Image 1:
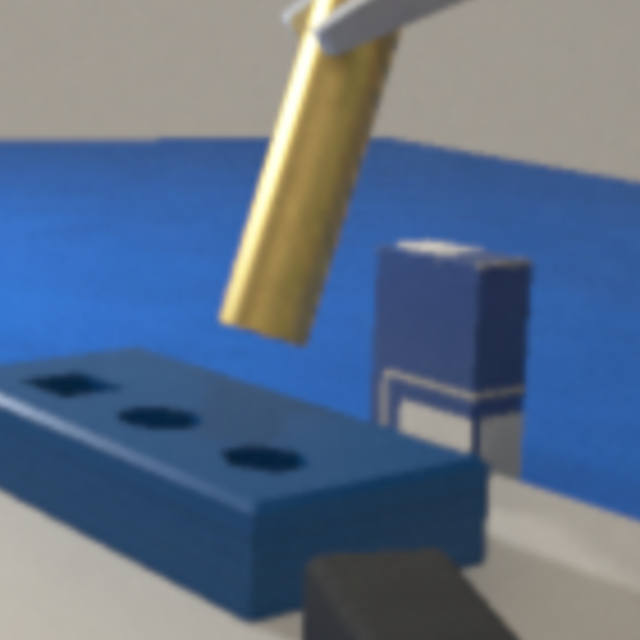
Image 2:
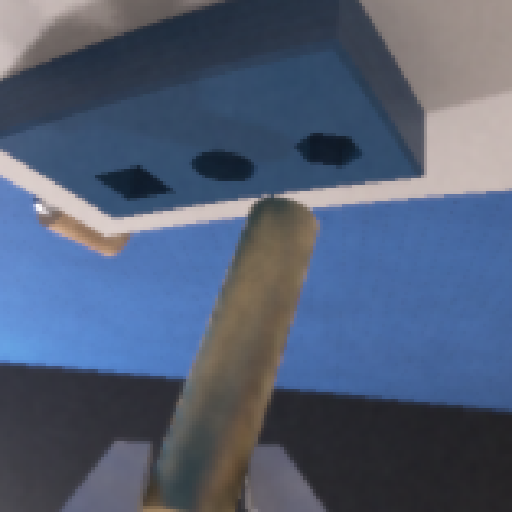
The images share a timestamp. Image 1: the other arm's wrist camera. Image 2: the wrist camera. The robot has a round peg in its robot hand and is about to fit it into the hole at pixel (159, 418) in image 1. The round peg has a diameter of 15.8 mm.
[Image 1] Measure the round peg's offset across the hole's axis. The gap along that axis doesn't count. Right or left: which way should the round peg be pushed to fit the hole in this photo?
It should be pushed to the left.
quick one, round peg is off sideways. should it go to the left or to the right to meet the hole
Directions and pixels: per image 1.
to the left
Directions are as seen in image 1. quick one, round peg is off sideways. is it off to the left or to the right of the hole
to the right
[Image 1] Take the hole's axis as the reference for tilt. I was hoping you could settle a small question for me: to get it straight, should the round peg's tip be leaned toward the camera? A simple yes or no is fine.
No
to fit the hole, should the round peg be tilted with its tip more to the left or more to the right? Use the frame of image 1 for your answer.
right
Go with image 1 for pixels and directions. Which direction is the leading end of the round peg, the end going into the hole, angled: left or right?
left
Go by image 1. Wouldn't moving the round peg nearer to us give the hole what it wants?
No
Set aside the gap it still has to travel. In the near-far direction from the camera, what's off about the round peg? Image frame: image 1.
It's too near the camera.
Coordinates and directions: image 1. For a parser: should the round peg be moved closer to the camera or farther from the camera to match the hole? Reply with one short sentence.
It should be moved farther from the camera.
